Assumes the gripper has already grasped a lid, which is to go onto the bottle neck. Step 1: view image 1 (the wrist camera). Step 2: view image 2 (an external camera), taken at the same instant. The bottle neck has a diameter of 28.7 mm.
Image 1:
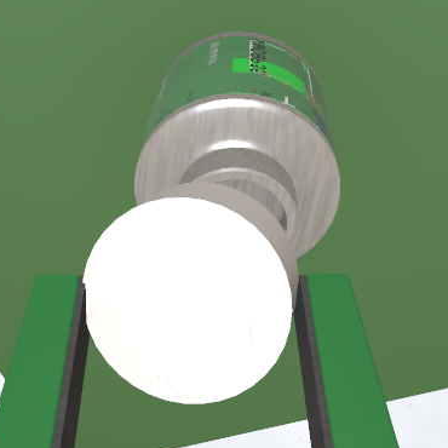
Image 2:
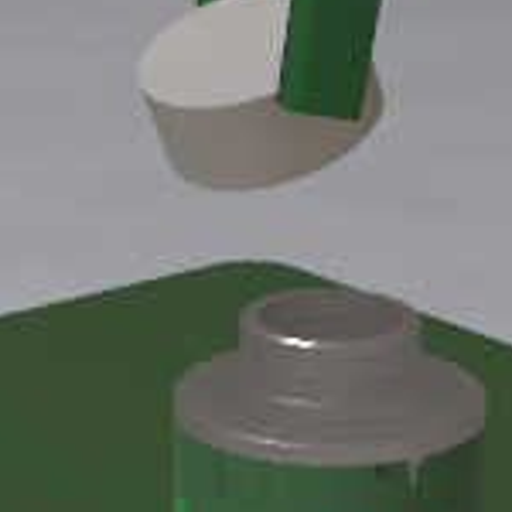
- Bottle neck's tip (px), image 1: (235, 223)
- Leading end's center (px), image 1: (203, 275)
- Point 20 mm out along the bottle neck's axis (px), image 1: (232, 279)
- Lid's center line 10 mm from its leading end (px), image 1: (190, 293)
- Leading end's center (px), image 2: (276, 127)
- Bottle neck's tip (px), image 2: (331, 314)
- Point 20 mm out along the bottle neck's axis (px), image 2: (331, 193)
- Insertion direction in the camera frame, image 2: [-0.05, 0.91, 0.41]
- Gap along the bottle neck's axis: 32.6 mm
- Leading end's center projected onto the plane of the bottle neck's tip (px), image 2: (276, 331)
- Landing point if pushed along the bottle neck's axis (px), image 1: (212, 182)
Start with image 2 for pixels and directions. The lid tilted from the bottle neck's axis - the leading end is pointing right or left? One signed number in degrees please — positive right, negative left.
+17
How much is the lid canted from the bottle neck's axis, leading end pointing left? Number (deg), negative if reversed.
-17
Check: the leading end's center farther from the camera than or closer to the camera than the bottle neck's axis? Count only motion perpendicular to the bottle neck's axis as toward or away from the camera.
Closer
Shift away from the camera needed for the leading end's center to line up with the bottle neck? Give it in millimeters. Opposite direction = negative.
+8.5
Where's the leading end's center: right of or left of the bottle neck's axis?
Left
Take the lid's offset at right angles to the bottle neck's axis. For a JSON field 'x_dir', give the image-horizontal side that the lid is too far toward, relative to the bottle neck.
left
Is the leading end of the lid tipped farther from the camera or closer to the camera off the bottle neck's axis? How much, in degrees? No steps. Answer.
Farther, 15°
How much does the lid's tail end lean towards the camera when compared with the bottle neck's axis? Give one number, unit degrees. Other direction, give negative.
+15
